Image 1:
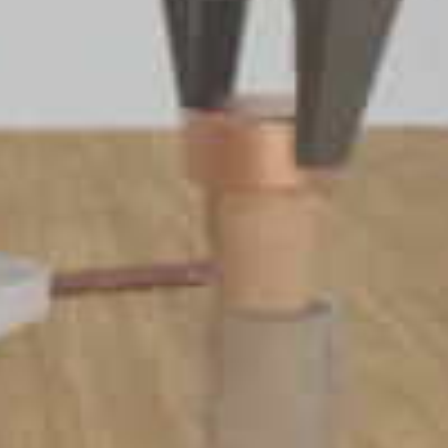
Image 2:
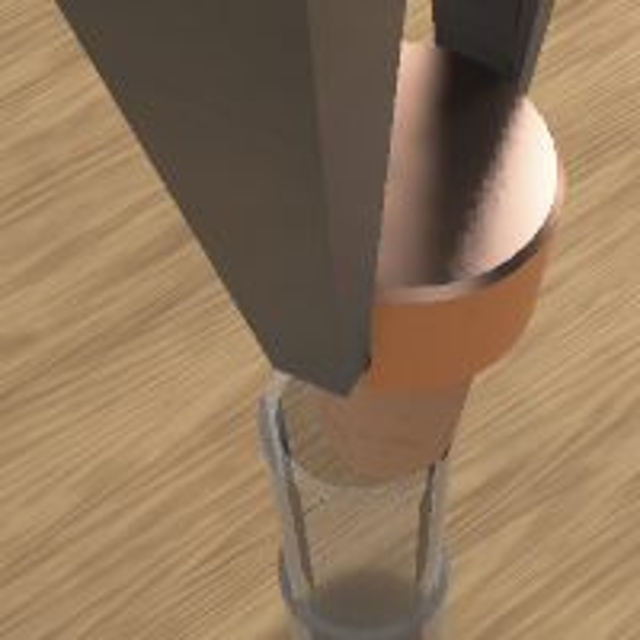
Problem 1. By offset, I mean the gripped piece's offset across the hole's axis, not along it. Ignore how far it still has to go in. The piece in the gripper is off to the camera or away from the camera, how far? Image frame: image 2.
To the camera, 1.5 mm.
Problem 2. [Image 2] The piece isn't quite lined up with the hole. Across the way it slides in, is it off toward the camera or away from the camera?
toward
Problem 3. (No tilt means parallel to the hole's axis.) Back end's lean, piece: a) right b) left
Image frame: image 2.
a
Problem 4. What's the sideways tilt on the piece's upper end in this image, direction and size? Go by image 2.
Right, 2°
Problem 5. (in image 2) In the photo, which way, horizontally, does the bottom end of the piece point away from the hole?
Left
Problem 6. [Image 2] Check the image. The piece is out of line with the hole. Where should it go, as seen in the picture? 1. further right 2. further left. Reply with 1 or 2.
2
